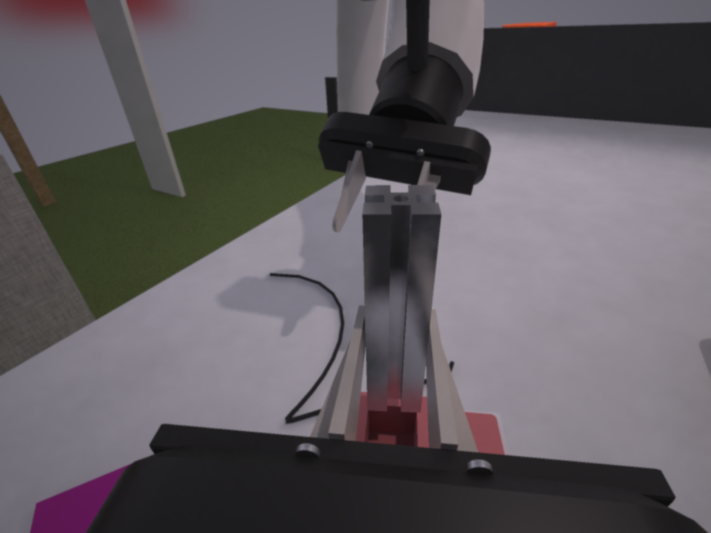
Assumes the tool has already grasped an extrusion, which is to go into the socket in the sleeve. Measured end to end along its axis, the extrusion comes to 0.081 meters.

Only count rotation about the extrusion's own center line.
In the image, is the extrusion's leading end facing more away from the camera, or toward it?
Away

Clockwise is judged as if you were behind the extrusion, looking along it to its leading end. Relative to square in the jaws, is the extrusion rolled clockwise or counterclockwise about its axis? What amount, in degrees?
3 degrees counterclockwise

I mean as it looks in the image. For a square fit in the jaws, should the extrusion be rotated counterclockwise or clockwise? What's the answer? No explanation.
Clockwise

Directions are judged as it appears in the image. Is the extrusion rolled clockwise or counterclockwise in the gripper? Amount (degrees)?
3 degrees counterclockwise
